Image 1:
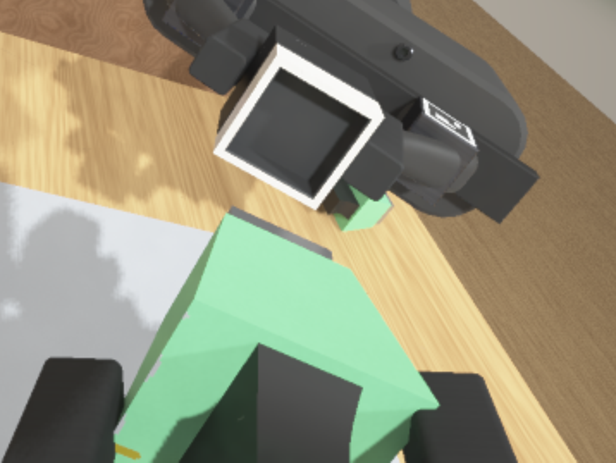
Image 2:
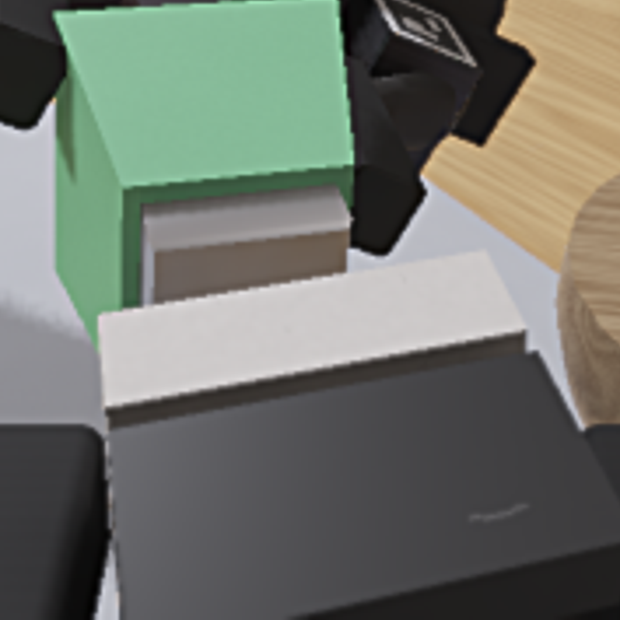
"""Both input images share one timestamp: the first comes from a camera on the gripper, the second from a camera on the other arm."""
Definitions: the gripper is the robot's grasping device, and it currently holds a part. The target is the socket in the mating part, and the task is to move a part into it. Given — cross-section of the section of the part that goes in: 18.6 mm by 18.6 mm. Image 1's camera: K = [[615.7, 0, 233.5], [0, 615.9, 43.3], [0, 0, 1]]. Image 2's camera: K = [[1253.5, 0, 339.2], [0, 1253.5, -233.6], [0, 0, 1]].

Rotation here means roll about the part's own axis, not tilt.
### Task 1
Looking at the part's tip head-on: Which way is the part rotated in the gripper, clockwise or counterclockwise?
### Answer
Counterclockwise
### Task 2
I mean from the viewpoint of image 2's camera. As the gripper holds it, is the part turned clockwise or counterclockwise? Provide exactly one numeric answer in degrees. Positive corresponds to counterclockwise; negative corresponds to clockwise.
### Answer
+27
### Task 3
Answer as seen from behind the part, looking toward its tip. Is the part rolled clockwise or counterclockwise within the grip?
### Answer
Clockwise
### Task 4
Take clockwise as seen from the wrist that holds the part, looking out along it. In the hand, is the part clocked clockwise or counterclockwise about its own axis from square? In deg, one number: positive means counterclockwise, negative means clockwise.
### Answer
-27
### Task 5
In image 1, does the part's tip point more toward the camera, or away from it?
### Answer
Away
